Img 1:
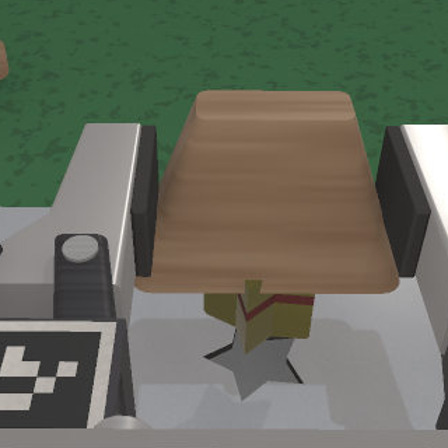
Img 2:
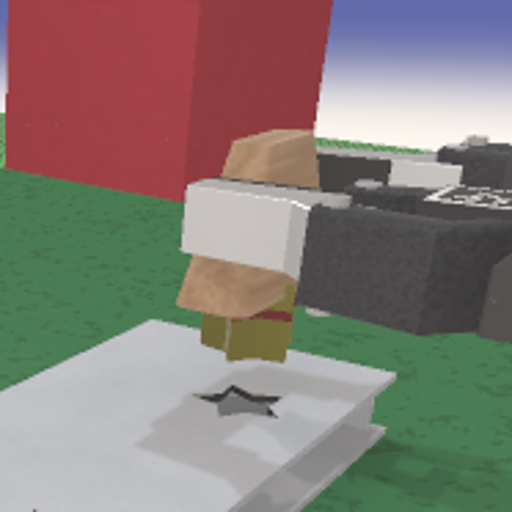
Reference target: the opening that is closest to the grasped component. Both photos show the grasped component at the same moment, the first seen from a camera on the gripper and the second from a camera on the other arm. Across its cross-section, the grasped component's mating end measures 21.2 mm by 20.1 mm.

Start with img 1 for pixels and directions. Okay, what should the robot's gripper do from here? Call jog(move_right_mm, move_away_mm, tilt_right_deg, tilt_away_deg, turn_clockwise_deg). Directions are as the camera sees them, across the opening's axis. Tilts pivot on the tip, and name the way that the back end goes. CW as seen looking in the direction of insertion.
jog(0.0, 0.0, 0, 0, 0)
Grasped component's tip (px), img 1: (259, 314)
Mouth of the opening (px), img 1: (256, 357)
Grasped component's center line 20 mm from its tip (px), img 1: (265, 240)
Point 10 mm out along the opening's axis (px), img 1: (259, 325)
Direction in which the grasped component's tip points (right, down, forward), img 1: [0.00, 0.79, 0.62]
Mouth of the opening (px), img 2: (241, 402)
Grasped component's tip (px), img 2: (247, 350)
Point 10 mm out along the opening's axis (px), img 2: (245, 363)
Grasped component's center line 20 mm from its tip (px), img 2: (258, 267)
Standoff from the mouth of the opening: 13 mm
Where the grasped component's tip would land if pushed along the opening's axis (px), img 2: (241, 402)
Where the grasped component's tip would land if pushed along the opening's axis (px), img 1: (256, 357)

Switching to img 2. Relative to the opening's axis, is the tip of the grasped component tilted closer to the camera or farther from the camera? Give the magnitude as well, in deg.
0 deg
